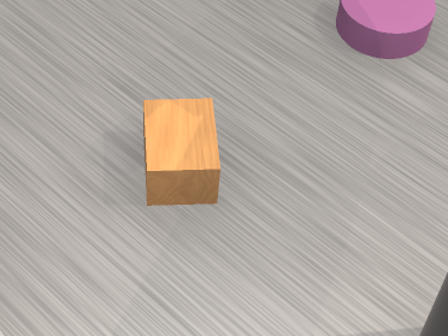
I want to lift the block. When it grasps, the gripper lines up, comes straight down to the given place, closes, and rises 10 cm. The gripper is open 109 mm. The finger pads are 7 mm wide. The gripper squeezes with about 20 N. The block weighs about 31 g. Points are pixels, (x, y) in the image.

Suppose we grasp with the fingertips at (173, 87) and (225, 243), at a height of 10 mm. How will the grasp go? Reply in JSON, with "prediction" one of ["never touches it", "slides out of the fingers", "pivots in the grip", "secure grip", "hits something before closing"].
{"prediction": "secure grip"}
